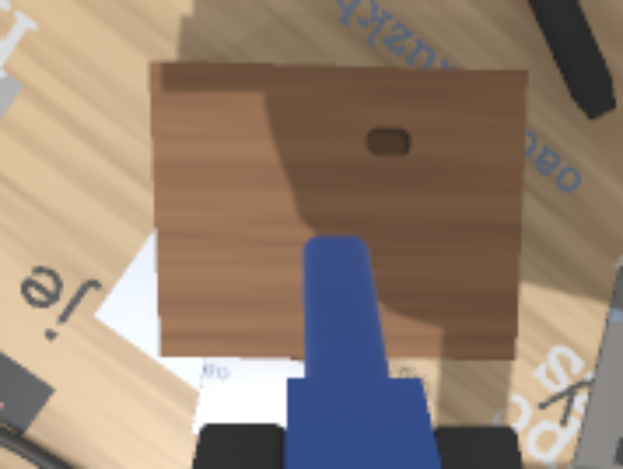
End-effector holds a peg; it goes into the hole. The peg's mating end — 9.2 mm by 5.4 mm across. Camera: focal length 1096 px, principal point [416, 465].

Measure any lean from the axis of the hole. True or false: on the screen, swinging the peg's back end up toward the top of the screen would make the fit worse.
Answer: False
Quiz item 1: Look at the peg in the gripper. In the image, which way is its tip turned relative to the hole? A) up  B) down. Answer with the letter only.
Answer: A
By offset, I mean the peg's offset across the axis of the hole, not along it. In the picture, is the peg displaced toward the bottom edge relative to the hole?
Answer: Yes
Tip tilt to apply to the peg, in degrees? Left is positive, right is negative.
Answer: -2°
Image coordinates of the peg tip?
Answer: [335, 254]
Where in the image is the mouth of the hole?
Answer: [388, 141]
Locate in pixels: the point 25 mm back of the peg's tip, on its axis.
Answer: [343, 328]
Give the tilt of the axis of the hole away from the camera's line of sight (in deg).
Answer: 3
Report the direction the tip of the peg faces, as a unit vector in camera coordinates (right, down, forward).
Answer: [-0.10, -0.52, 0.85]
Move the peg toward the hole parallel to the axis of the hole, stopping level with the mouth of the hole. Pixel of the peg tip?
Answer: [336, 230]
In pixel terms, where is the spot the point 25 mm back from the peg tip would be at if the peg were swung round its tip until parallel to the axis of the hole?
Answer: [335, 267]
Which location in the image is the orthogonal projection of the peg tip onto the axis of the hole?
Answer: [416, 118]
